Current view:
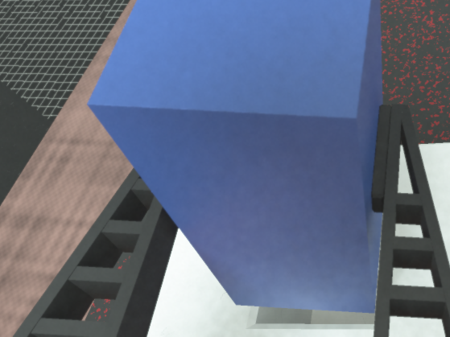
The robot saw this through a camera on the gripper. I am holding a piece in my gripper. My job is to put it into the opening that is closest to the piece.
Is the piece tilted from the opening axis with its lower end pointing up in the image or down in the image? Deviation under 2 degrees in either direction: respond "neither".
neither

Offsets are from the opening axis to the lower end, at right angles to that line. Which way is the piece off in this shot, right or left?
It's off to the right.

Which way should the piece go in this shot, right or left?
It should go left.

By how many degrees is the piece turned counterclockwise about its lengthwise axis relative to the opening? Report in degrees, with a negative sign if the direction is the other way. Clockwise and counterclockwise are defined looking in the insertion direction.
0

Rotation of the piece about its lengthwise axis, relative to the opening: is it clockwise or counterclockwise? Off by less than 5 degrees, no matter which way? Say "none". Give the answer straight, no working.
none

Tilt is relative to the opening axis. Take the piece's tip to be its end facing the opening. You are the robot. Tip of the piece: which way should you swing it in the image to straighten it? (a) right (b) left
a

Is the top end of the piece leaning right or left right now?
Right

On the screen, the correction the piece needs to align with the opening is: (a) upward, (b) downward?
(a) upward

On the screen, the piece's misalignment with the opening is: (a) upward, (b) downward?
(b) downward

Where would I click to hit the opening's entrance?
(325, 254)

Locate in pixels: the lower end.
(315, 239)

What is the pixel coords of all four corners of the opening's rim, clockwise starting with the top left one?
(278, 197), (390, 193), (380, 322), (253, 322)

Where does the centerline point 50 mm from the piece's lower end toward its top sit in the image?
(283, 124)

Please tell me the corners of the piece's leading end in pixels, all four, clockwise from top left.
(264, 176), (384, 183), (374, 313), (236, 305)

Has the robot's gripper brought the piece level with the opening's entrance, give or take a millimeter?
No

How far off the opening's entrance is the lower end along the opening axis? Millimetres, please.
12.2 mm

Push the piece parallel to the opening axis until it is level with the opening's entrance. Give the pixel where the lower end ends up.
(331, 258)

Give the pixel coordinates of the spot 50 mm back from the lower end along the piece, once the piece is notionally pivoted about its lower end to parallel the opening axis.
(219, 123)
